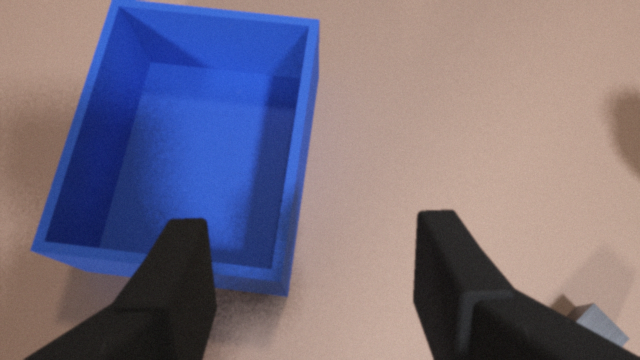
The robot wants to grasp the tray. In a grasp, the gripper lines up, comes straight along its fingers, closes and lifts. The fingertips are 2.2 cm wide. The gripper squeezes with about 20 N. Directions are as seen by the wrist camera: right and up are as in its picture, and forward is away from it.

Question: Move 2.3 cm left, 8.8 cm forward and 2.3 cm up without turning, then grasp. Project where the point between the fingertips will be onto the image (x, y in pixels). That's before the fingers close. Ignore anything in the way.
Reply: (260, 170)

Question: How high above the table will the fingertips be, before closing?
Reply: 3.5 cm

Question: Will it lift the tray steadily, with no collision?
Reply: Yes.

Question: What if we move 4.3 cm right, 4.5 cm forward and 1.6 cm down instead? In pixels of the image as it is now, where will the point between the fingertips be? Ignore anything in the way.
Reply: (448, 287)

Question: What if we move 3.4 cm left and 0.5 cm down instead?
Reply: (168, 284)
